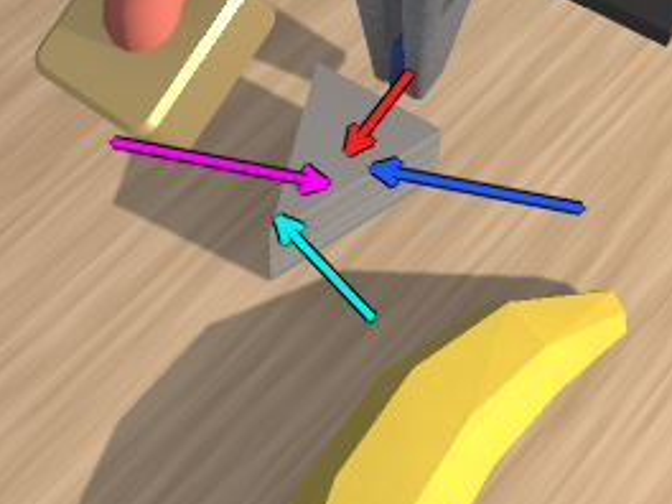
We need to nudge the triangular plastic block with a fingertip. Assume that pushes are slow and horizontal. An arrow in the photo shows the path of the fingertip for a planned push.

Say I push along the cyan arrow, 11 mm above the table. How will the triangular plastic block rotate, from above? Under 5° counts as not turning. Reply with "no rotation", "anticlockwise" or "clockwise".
clockwise
